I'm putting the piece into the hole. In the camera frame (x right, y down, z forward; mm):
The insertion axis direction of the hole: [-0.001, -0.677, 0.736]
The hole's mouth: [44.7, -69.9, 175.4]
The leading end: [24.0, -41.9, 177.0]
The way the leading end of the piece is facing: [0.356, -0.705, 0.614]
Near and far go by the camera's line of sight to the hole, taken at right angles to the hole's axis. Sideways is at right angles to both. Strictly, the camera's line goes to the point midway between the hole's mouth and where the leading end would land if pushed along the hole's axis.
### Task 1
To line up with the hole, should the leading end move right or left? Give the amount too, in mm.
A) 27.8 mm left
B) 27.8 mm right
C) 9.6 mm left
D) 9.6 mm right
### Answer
B
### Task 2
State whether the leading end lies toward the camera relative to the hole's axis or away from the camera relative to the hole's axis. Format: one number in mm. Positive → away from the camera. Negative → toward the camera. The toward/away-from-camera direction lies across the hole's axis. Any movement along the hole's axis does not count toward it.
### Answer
11.4
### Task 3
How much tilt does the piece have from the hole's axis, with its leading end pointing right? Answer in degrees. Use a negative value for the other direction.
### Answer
21.6
